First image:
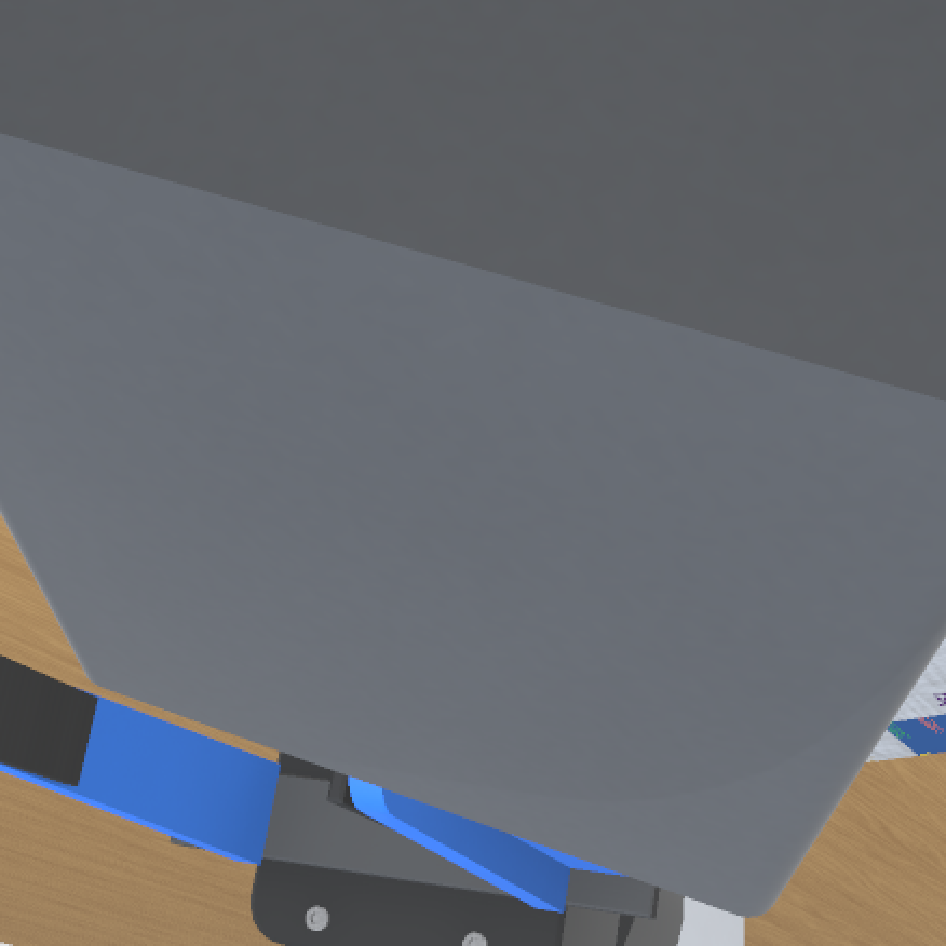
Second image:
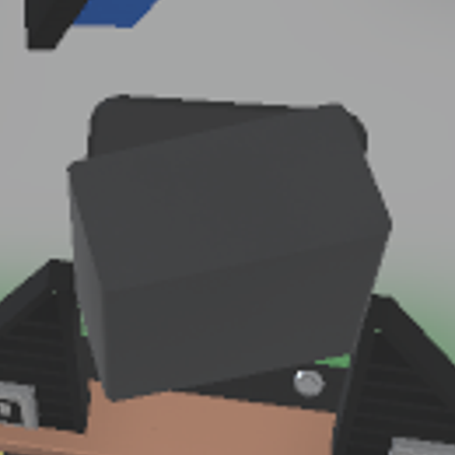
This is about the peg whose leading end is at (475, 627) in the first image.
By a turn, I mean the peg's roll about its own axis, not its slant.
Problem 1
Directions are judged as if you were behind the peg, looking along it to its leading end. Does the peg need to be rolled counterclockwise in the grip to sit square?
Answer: Yes
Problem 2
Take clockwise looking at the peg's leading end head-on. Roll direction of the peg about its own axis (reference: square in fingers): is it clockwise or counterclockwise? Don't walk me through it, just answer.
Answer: Counterclockwise
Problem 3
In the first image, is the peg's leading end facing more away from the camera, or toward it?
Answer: Away
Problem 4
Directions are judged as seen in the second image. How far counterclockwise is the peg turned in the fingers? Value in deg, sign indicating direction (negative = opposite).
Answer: 21.7
